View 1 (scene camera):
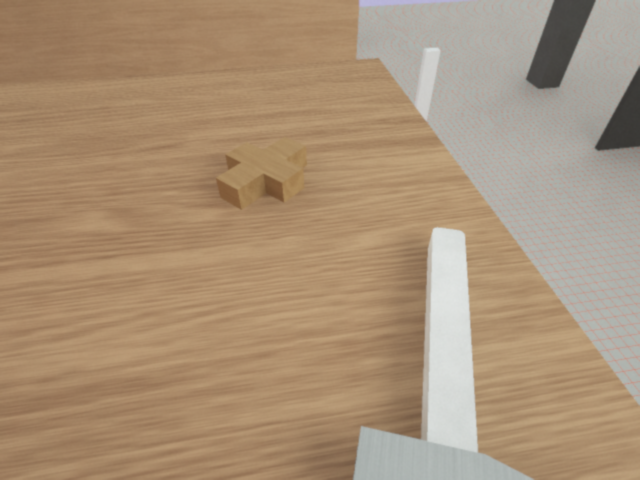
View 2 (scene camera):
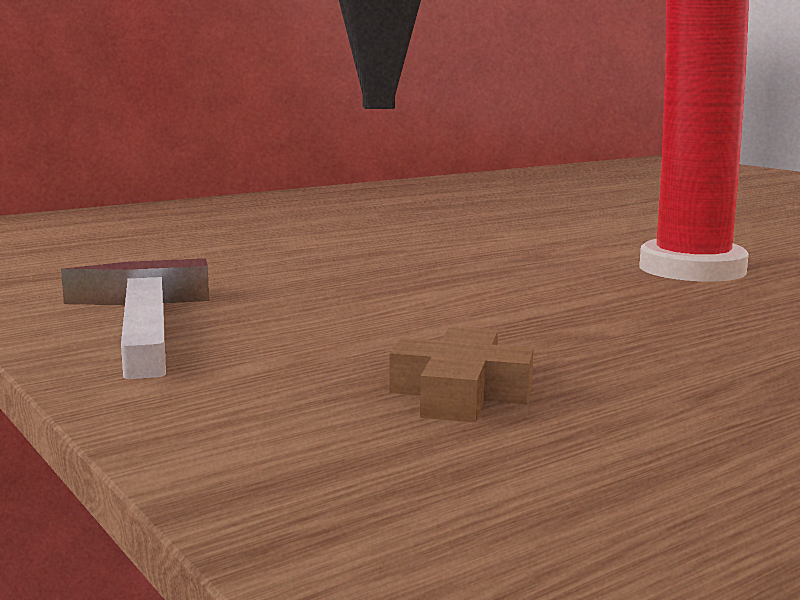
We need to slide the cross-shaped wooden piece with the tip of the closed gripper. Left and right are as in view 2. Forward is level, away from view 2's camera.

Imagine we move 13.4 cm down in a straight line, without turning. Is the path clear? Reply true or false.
true
